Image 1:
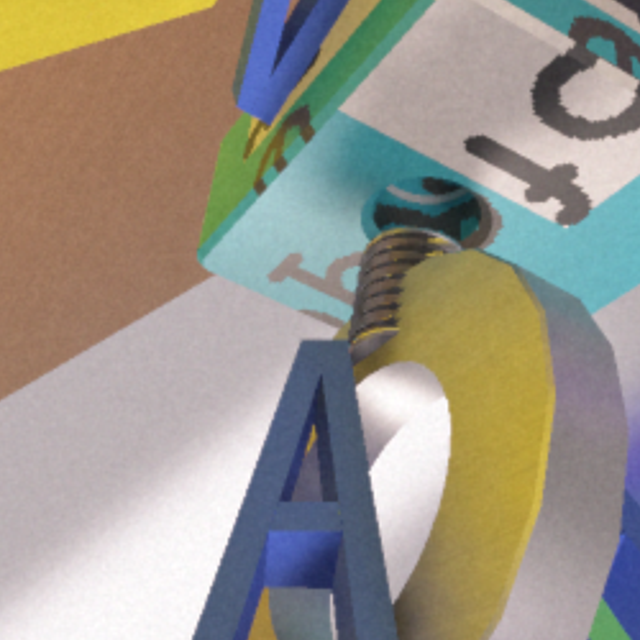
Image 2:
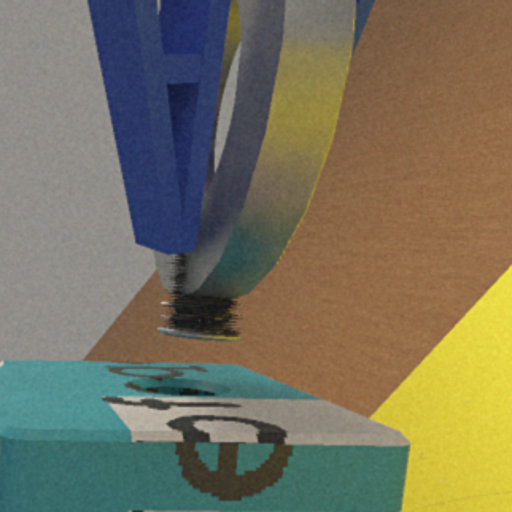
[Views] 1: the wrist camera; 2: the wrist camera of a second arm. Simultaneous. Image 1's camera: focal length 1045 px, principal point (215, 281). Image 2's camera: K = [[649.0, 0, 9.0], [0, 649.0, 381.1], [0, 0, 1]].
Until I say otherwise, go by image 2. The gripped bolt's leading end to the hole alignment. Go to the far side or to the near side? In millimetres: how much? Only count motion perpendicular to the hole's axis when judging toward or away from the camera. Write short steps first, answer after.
Image 2: tip at (198, 336), hole at (178, 386)
Image 1: tip at (415, 260), hole at (425, 222)
Let g be the gap along the axis, d the offset away from image 2's camera, and s the offset to the right in image 2
s ≈ 1.9 mm
In image 2 it looks 6.2 mm out along the axis: 0.99 g + 0.17 d = 6.2
In image 1 it looks -0.8 mm across the axis (right is positive): -0.79 d - 0.62 s = -0.8
Solving: g = 6.3 mm, d = -0.5 mm
=> far side, 0.5 mm

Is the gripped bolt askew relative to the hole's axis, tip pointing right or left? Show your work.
Tip at (198, 336)
30 mm back along its center line: (229, 73)
If it were straight, that would be at (218, 71)
The difference has a component of 12.2 px right
At about 9.28 px/mm, that's 12.2 / 9.28 = 1.3 mm
Its rear end leans asin(1.3 / 30) = 2° that way, so its tip points left
=> left

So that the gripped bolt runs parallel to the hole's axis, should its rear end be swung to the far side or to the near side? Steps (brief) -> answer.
Tip at (198, 336)
30 mm back along its center line: (229, 73)
If it were straight, that would be at (218, 71)
The difference has a component of 2.1 px to the far side
At about 2.57 px/mm, that's 2.1 / 2.57 = 0.8 mm
Its rear end leans asin(0.8 / 30) = 2° that way, so its tip points to the near side
=> near side
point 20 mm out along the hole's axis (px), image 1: (417, 399)
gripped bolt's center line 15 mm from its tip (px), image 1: (398, 398)
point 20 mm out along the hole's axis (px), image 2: (190, 220)
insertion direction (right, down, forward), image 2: [-0.02, 0.98, 0.18]
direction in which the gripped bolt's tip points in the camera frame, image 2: [-0.07, 0.98, 0.16]
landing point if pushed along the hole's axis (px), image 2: (194, 388)
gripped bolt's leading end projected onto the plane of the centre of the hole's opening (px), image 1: (418, 209)
